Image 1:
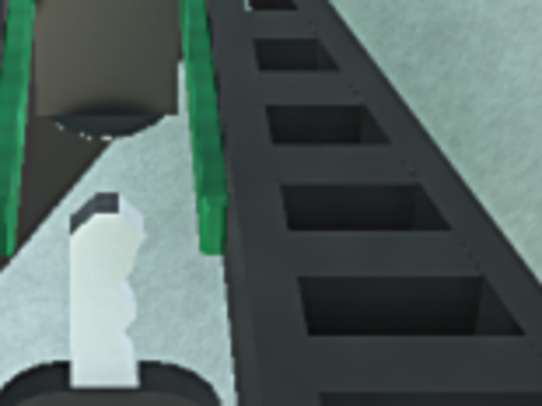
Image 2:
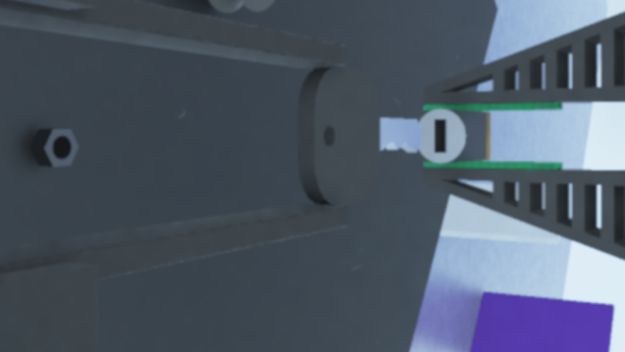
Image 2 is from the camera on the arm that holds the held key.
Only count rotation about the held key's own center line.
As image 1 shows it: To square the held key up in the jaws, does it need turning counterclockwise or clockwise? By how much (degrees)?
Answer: 0 deg
